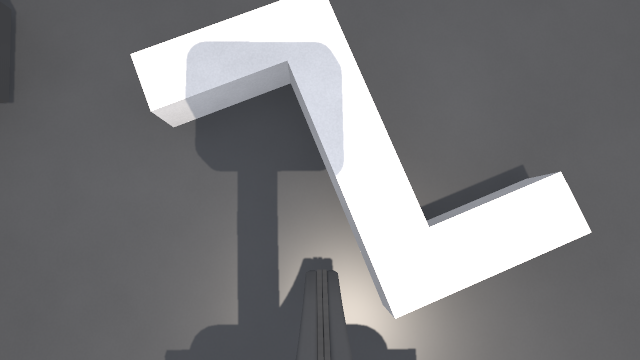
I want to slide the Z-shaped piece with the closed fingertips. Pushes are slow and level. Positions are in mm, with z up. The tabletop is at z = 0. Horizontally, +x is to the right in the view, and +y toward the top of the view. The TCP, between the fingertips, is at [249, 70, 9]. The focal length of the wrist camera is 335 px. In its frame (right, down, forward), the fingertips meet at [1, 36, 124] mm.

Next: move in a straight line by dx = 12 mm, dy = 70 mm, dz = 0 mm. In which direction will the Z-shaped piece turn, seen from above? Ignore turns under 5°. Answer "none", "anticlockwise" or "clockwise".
none

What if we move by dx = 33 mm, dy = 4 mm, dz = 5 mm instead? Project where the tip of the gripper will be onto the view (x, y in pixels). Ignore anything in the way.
[413, 266]

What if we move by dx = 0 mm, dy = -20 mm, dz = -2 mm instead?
[321, 332]

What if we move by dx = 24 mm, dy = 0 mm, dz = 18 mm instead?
[399, 284]
